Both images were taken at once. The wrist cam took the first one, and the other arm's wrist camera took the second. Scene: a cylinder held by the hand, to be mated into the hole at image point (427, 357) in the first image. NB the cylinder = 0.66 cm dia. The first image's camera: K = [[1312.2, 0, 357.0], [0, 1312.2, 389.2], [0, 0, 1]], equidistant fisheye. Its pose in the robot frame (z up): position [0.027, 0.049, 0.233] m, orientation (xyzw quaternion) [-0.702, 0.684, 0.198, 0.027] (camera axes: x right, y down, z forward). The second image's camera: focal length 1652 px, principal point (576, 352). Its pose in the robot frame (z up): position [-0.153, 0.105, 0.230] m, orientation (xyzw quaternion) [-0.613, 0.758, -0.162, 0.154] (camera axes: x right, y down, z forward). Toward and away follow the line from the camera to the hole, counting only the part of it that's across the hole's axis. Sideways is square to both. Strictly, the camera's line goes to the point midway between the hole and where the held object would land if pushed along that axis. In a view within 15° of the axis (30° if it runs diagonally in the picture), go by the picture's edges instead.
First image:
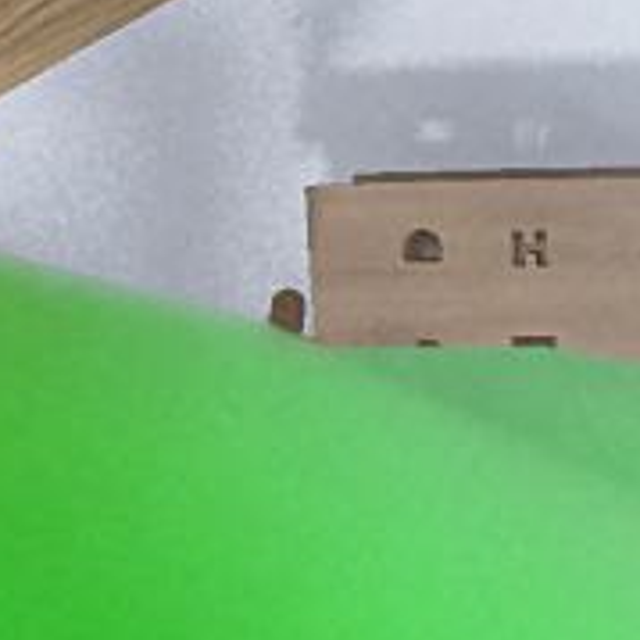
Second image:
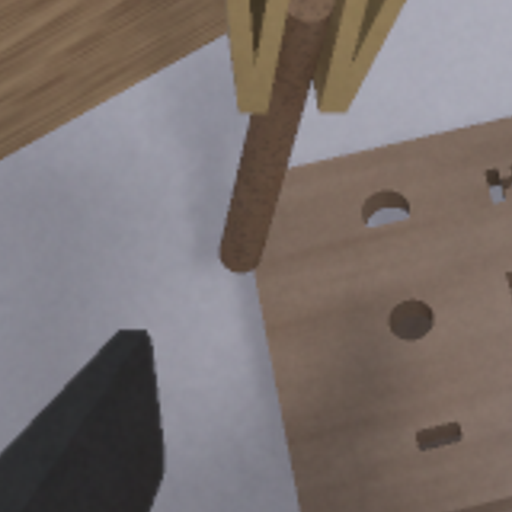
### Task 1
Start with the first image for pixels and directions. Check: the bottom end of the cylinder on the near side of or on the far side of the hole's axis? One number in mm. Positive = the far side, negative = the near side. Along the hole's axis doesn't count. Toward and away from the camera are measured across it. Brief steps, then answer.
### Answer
The first image: tip at (288, 305), hole at (427, 357)
The second image: tip at (239, 254), hole at (411, 320)
Let g be the gap along the axis, d the offset away from the first image's camera, and s the offset downward in the first image
s ≈ -22.4 mm
In the first image it looks 14.4 mm out along the axis: 0.34 g + 0.93 d + 0.12 s = 14.4
In the second image it looks 16.9 mm out along the axis: 0.47 g - 0.42 d - 0.78 s = 16.9
Solving: g = 11.5 mm, d = 14.2 mm
So: 14.2
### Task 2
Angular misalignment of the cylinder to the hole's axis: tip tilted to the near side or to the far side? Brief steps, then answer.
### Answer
Tip at (288, 305)
10 mm back along its center line: (286, 320)
If it were straight, that would be at (269, 314)
The difference has a component of 10.5 px to the near side
At about 5.0 px/mm, that's 10.5 / 5.0 = 2.1 mm
Its rear end leans asin(2.1 / 10) = 12° that way, so its tip points to the far side
So: Far side
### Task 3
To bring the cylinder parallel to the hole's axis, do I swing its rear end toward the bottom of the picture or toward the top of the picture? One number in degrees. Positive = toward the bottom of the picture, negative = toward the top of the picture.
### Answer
-15
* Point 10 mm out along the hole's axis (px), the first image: (413, 368)
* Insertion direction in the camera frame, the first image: [0.31, -0.23, 0.92]
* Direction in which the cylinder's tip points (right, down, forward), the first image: [0.00, -0.34, 0.94]
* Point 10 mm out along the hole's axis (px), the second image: (403, 290)
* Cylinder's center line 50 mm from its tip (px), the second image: (283, 86)
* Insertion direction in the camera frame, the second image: [0.03, 0.43, 0.90]
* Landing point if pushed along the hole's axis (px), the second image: (255, 288)
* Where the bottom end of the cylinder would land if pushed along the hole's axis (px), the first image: (309, 295)
